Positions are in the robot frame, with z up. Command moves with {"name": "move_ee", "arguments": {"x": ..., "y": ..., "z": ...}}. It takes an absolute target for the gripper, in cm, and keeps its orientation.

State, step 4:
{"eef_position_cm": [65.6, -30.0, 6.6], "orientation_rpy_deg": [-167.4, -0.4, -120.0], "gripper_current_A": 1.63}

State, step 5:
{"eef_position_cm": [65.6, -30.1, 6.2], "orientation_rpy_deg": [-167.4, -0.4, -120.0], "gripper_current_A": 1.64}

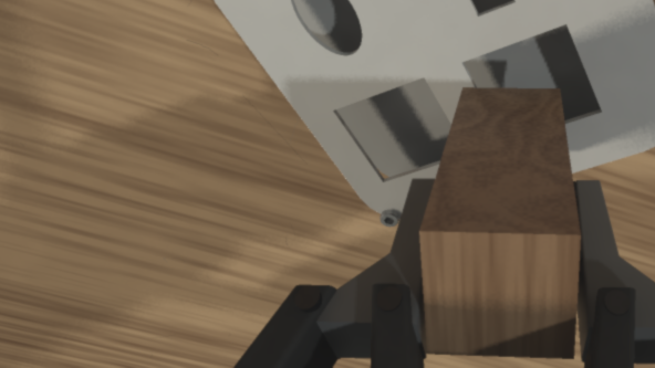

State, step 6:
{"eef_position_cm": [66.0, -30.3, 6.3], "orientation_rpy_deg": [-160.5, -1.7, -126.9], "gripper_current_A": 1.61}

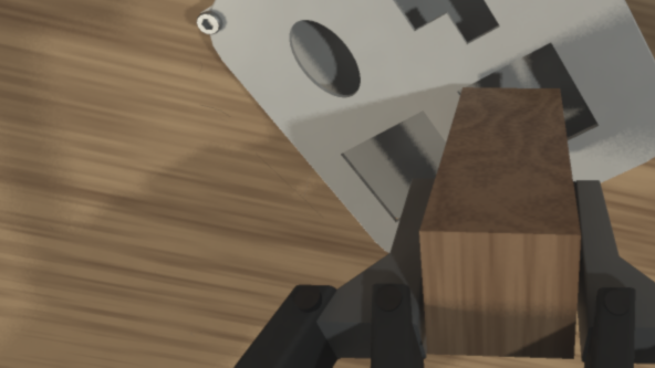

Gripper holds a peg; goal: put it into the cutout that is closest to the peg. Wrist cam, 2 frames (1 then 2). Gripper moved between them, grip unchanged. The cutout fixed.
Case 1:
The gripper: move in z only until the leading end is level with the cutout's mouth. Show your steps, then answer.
Now at [66.0, -30.3, 6.3]
Move by [0.0, 0.0, -0.7]
x: 66.0 + 0.0 = 66.0
y: -30.3 + 0.0 = -30.3
z: 6.3 - 0.7 = 5.6
So: {"name": "move_ee", "arguments": {"x": 66.0, "y": -30.3, "z": 5.6}}
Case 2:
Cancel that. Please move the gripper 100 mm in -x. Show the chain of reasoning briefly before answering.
Now at [66.0, -30.3, 6.3]
Move by [-10.0, 0.0, 0.0]
x: 66.0 - 10.0 = 56.0
y: -30.3 + 0.0 = -30.3
z: 6.3 + 0.0 = 6.3
So: {"name": "move_ee", "arguments": {"x": 56.0, "y": -30.3, "z": 6.3}}
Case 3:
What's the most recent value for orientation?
[-160.5, -1.7, -126.9]
